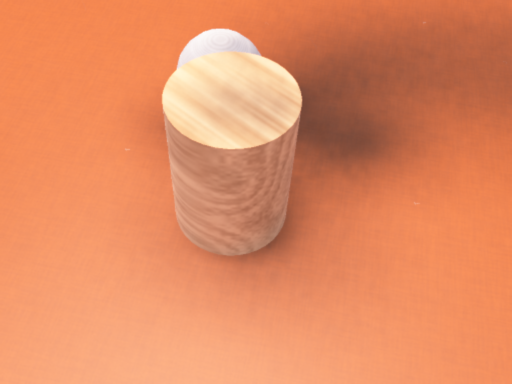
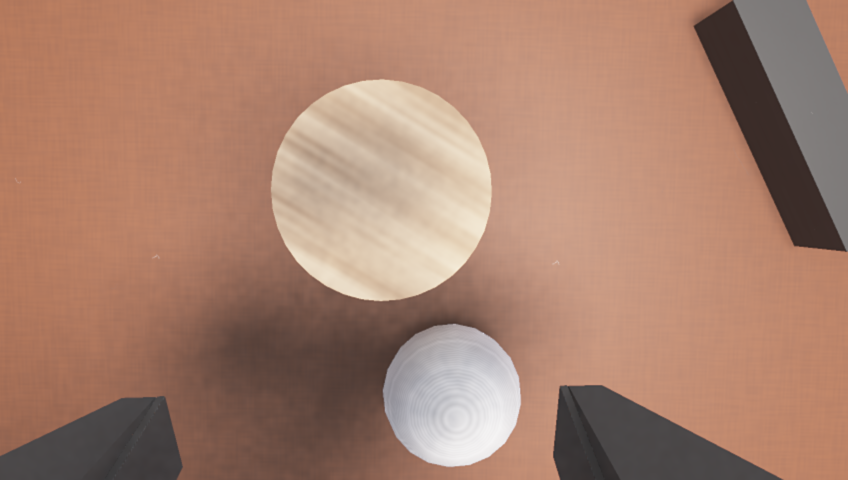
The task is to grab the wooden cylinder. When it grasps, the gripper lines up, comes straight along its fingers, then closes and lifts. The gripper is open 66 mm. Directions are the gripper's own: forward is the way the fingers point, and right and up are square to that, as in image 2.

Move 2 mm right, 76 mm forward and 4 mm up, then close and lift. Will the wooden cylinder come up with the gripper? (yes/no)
yes

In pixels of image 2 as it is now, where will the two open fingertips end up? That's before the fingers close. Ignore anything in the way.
(281, 235) and (504, 230)

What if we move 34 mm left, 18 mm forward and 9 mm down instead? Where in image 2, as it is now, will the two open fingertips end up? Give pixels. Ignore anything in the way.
(55, 409) and (371, 401)

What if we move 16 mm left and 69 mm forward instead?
(214, 261) and (445, 255)

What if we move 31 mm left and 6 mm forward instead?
(18, 411) and (379, 401)

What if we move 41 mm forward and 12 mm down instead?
(249, 350) and (513, 343)

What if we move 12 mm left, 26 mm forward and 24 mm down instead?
(186, 434) and (469, 426)
